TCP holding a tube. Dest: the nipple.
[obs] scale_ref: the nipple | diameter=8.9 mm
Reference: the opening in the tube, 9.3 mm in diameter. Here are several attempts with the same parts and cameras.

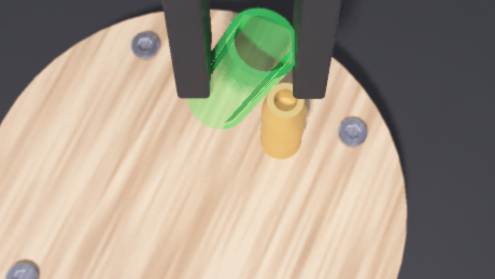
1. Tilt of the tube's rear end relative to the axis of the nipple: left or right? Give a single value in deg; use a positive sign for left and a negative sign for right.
-17
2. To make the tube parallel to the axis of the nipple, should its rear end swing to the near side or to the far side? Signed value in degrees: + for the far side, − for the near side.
0
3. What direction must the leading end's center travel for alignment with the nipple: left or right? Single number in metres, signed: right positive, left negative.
0.0125
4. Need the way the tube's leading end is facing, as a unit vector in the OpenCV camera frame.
[-0.34, 0.31, 0.89]

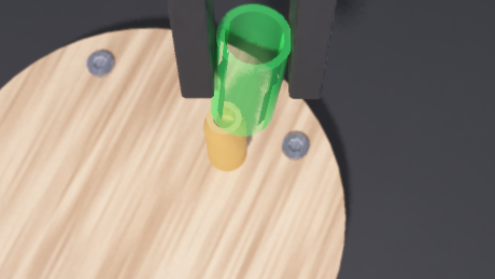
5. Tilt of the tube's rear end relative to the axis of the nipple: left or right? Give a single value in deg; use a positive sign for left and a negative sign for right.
-5
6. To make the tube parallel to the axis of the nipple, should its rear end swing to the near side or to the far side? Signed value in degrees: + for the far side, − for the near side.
-4
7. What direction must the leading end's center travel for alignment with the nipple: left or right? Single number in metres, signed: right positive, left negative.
-0.0036
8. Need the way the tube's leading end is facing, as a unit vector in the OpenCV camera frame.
[-0.13, 0.39, 0.91]
